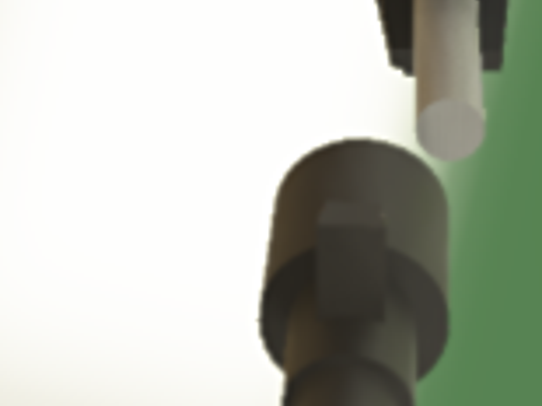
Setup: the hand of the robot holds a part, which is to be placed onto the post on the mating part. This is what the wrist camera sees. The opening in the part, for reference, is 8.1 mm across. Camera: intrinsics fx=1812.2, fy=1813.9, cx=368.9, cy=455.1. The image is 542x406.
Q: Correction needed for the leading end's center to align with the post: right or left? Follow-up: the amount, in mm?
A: right, 9.6 mm
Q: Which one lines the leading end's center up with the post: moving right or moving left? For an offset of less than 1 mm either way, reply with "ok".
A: right
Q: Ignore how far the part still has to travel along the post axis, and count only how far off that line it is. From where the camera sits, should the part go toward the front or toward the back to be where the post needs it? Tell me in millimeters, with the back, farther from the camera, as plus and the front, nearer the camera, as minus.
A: -7.2 mm
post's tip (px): x=449, y=130
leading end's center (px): x=360, y=214
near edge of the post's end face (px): x=450, y=99
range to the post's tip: 19.8 cm
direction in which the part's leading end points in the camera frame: [0.03, -0.62, 0.78]
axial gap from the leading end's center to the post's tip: 5.3 mm
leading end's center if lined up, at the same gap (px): x=450, y=155
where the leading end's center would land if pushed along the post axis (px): x=361, y=188
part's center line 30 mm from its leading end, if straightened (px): x=353, y=384
